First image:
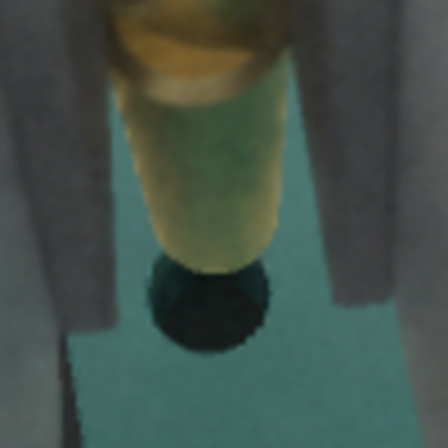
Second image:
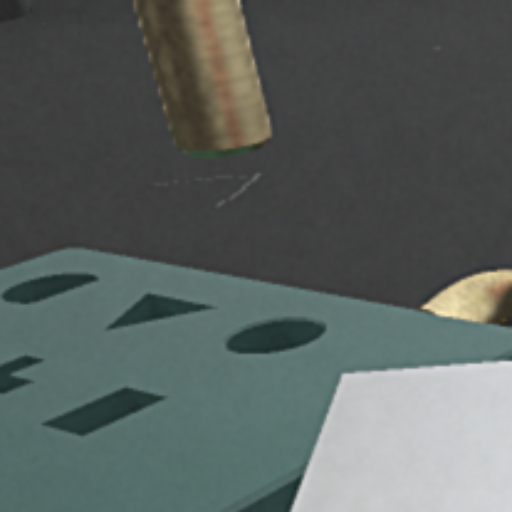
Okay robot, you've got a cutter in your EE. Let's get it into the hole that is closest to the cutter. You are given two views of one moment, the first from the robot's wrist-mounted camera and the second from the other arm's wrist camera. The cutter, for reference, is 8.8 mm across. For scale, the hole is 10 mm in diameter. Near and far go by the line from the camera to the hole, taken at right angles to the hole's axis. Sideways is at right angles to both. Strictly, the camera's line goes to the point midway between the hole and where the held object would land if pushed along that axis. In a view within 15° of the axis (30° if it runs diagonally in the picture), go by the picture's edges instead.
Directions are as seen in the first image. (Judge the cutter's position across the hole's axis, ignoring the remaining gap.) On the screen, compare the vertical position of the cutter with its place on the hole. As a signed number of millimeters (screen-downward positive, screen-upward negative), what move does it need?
+2 mm
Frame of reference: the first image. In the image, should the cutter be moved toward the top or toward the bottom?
Bottom
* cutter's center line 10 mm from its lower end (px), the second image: (195,35)
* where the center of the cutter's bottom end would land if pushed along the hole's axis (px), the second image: (278,341)
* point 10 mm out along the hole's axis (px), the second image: (249,240)
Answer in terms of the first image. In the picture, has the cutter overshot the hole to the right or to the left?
It has overshot to the right.
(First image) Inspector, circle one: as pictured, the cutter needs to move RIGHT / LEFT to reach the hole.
Left
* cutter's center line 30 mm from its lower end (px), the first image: (201,79)
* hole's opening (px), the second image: (275,334)
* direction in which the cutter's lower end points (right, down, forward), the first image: [-0.02, 0.46, 0.89]
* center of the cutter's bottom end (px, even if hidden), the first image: (214,214)
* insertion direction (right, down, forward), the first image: [-0.02, 0.46, 0.89]
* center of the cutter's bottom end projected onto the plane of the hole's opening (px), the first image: (220,267)
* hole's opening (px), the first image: (209,292)
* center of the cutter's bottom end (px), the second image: (226,148)
